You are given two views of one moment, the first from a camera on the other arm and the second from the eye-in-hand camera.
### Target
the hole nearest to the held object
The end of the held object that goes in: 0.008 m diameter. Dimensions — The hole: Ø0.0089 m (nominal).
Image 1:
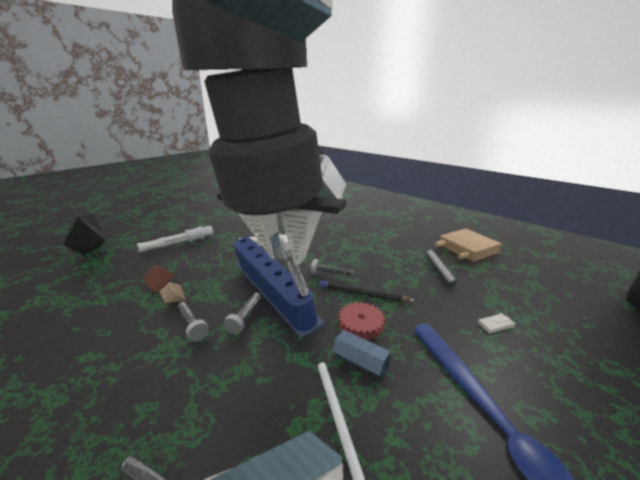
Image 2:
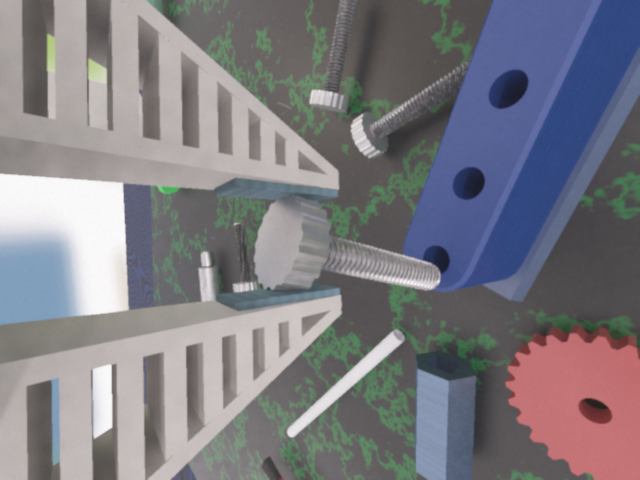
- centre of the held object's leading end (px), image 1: x=305, y=293
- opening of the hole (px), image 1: x=301, y=295
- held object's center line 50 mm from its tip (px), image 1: x=284, y=247
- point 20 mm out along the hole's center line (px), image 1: x=298, y=278
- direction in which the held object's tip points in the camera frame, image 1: [0.34, 0.86, 0.37]
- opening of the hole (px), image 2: x=435, y=260
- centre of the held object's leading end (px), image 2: x=428, y=276
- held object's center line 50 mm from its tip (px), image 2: x=277, y=240
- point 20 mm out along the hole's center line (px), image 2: x=391, y=264
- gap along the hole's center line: 4.0 mm
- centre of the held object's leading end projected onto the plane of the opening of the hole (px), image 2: x=436, y=275
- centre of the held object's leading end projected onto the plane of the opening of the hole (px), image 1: x=306, y=296
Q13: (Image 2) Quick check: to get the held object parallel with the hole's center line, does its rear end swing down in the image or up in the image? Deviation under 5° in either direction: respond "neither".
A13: down
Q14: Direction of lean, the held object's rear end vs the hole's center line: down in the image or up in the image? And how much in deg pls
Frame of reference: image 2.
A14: up, 13°
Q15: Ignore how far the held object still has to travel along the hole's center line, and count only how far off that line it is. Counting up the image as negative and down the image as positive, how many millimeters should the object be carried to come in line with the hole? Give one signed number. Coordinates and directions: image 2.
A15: -4.7 mm
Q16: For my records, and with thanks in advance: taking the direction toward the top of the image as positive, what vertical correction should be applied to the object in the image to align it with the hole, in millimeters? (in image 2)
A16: +4.7 mm
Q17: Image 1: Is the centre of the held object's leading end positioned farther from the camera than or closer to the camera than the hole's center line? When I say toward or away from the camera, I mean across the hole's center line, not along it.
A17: closer
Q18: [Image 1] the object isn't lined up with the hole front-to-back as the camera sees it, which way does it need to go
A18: back, away from the camera
